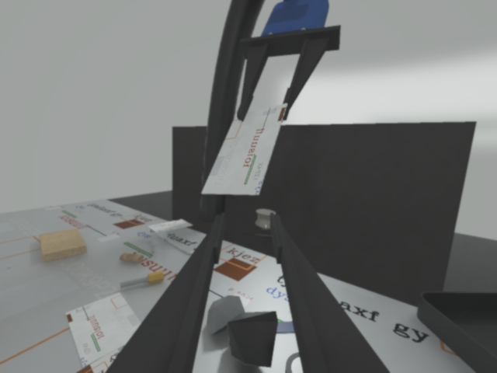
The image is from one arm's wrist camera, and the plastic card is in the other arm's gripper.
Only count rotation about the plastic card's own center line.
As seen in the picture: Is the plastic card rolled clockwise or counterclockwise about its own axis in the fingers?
counterclockwise
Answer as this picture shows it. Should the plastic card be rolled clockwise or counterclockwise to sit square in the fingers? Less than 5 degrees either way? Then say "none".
clockwise
